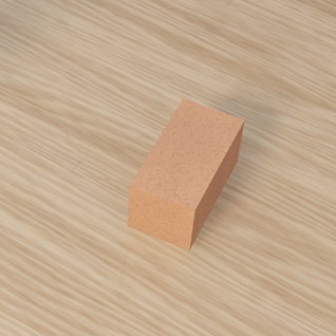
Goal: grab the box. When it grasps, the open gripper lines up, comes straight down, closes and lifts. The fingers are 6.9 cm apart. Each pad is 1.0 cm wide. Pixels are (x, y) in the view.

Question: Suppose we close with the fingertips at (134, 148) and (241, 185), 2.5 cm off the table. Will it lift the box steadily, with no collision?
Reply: Yes
